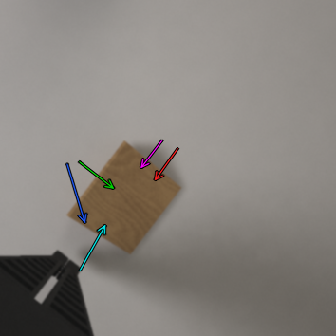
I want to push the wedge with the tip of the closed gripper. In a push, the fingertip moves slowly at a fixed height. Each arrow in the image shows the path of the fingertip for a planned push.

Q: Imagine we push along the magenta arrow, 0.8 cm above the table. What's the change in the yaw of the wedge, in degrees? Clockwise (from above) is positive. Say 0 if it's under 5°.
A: 0
